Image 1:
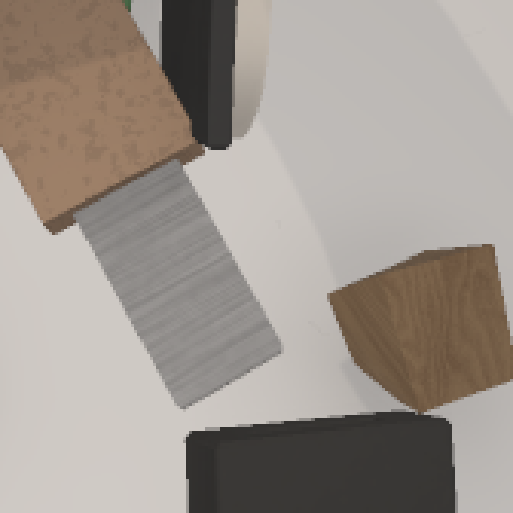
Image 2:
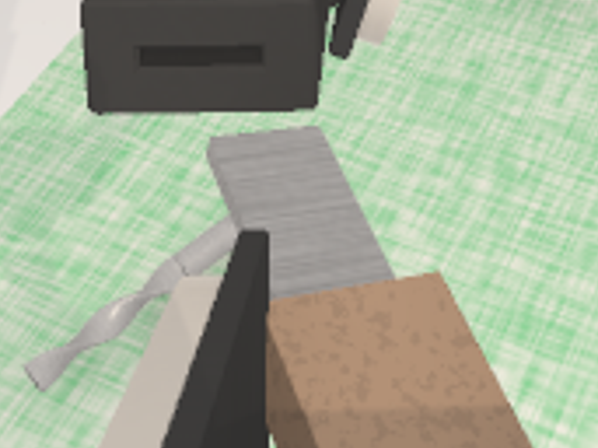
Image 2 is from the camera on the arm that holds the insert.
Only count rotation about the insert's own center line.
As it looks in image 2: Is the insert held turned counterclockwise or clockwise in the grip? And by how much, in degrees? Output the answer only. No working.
Clockwise, 17 deg
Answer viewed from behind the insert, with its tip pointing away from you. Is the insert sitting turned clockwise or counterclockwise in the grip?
Clockwise
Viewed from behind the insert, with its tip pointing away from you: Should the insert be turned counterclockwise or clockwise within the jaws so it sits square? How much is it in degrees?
Counterclockwise, 17 deg
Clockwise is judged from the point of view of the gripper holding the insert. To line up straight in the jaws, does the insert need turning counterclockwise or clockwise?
Counterclockwise
